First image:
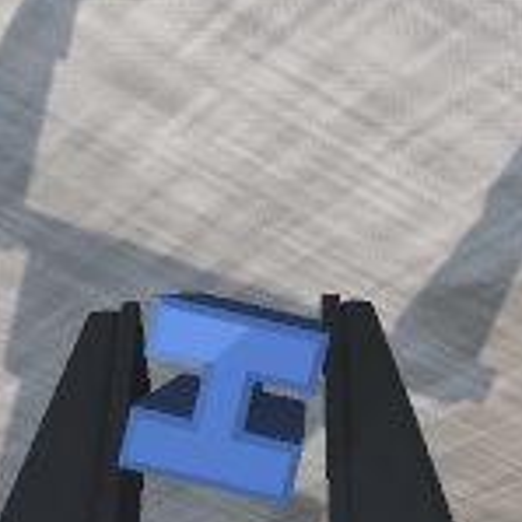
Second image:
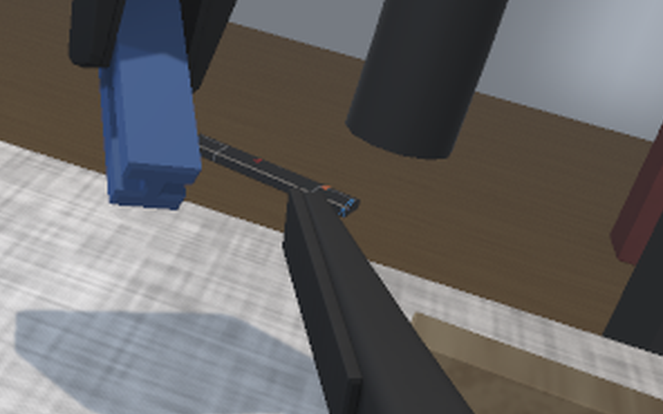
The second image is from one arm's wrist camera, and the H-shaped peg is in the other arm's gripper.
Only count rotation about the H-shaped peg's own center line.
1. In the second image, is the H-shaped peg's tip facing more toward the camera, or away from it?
Toward
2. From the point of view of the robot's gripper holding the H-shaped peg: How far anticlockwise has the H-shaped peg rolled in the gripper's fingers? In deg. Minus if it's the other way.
-16
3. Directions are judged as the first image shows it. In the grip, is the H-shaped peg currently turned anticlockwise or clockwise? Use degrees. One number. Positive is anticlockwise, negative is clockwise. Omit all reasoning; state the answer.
-16
